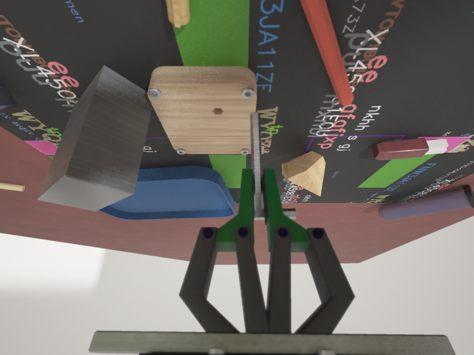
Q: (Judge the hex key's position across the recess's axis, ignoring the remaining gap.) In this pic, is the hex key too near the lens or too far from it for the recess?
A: Too near
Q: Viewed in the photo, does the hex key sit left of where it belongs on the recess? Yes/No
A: No
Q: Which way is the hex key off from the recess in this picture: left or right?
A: right
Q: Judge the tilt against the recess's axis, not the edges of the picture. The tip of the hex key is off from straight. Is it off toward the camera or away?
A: toward
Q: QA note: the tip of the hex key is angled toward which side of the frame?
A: Left
